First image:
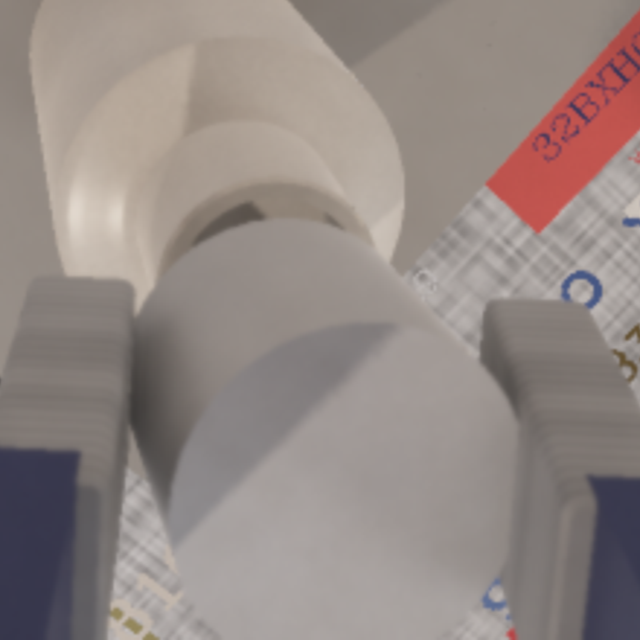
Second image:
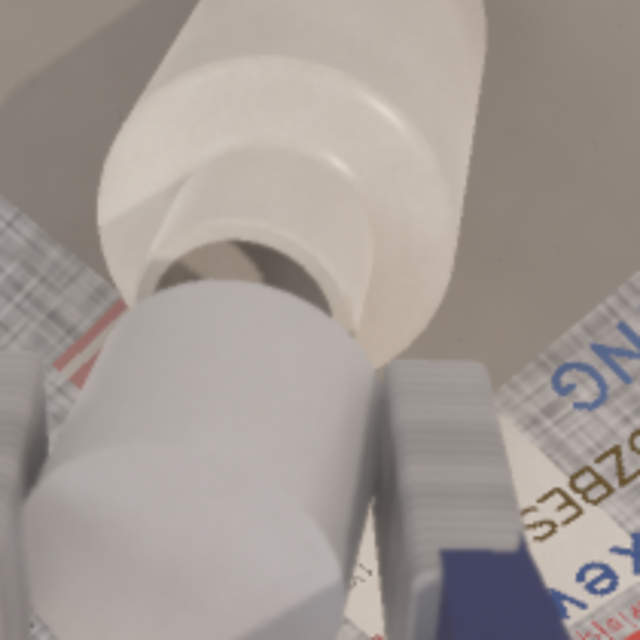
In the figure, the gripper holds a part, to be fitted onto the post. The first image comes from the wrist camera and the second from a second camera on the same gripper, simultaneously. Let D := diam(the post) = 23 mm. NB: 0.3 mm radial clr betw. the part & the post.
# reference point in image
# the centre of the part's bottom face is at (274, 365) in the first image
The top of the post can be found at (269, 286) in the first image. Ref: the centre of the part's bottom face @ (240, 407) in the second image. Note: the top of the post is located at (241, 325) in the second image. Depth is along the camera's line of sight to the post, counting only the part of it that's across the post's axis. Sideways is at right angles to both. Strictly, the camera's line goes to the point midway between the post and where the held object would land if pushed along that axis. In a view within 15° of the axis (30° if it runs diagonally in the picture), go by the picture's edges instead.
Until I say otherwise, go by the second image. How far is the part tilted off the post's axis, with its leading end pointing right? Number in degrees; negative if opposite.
1

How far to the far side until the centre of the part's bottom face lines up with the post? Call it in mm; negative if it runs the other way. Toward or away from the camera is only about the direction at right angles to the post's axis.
1.1

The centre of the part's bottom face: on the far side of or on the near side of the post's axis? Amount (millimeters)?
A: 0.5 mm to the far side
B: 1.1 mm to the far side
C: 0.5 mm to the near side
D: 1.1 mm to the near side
D

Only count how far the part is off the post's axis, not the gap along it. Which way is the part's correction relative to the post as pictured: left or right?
Left

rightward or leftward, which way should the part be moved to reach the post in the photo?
leftward

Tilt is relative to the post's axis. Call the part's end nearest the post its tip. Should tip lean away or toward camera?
away
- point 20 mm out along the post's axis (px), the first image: (314, 383)
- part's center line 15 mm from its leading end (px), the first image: (318, 442)
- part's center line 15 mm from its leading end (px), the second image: (203, 508)
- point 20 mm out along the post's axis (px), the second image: (202, 431)
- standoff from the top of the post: 15.8 mm
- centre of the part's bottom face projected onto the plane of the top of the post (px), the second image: (268, 325)
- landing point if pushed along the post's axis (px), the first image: (242, 290)
